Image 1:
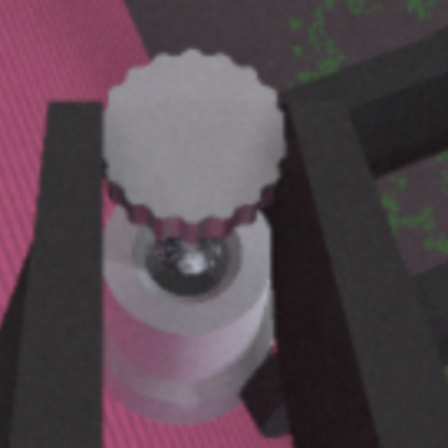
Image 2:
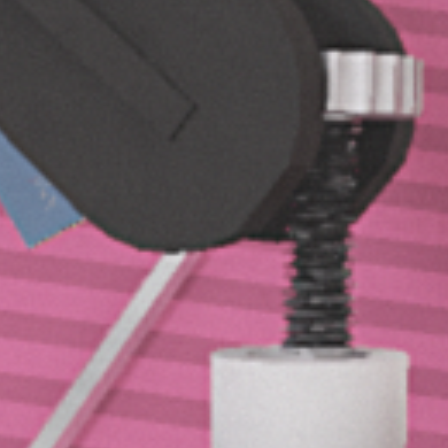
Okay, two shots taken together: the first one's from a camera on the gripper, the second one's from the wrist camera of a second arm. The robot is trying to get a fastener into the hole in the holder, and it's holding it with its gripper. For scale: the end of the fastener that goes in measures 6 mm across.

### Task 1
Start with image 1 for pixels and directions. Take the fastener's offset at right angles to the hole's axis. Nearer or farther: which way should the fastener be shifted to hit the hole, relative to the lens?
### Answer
Nearer
